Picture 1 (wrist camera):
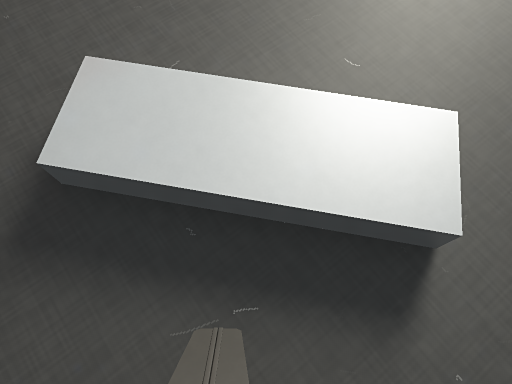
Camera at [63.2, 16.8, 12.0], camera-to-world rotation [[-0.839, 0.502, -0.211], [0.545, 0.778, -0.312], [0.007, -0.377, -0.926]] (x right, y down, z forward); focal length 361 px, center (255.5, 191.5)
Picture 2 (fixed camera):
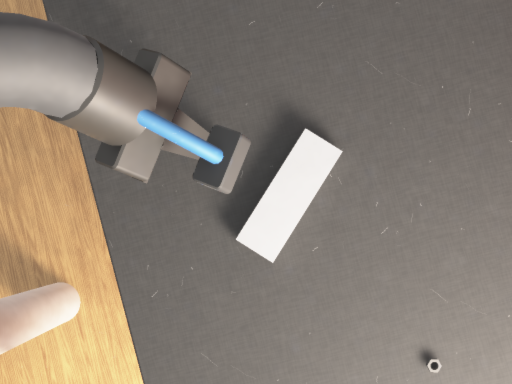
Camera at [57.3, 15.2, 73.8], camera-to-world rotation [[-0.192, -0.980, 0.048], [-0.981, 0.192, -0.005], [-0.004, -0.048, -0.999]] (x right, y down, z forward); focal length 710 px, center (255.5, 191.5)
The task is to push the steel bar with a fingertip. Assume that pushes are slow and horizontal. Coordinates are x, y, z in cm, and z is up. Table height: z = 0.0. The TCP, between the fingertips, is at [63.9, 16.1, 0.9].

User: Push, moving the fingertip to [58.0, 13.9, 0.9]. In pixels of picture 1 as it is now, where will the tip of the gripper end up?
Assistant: [335, 175]

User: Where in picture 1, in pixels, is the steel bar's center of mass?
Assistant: [254, 148]

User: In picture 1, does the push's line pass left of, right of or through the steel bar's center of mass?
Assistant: Right of it

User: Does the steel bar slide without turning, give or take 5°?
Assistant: No.

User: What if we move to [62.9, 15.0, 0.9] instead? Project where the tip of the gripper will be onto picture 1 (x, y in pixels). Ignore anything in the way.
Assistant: [229, 281]
